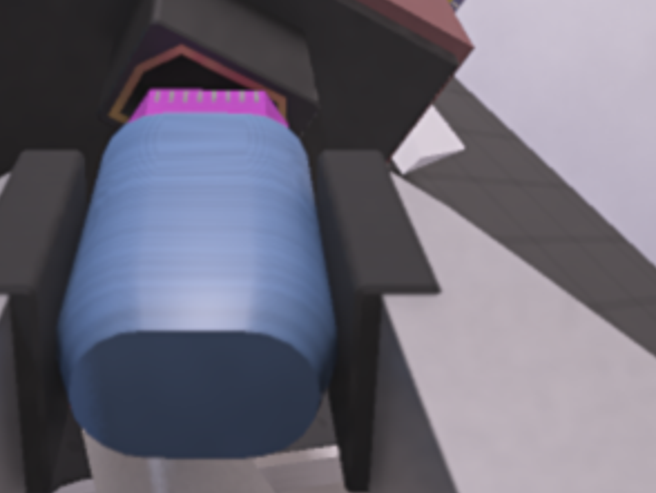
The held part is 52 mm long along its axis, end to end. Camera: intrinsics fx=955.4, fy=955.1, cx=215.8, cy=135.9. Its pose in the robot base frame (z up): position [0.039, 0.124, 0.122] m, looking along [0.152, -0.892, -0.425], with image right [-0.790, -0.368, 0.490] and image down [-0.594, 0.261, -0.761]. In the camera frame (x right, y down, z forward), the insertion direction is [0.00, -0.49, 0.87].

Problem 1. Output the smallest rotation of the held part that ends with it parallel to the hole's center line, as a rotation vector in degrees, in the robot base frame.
[-3, -2, 3]
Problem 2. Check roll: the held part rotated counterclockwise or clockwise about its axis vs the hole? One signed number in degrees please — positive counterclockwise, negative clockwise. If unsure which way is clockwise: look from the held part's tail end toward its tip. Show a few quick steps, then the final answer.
Across its tip, its midline runs from (128, 131) to (286, 132)
Matched to the hole, that would run from (136, 95) to (275, 166)
So it's rolled about 29° counterclockwise
Answer: 29
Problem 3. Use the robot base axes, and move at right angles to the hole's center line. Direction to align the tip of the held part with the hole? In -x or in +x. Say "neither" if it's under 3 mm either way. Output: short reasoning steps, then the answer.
Move right ≈ 0.1 mm, along [-0.80, -0.37, 0.47]
Move away from the camera ≈ 0.1 mm, along [-0.43, -0.20, -0.88]
x: 0.1 × -0.8 + 0.1 × -0.43 = -0.1 mm
Answer: neither
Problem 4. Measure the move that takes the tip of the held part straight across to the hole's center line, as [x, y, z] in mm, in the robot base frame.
[-0.1, 0.0, 0.0]
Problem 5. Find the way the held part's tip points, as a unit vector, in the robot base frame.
[0.38, -0.92, -0.06]
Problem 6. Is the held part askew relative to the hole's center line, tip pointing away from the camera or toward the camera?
away
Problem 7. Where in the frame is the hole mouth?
(208, 112)
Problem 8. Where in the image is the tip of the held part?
(207, 131)
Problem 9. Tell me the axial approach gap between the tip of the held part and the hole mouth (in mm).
5.5
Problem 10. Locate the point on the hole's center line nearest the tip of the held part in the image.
(207, 132)
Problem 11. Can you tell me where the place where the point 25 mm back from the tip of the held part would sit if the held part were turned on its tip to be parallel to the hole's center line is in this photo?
(205, 243)
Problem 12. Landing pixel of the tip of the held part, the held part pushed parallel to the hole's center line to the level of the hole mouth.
(207, 112)
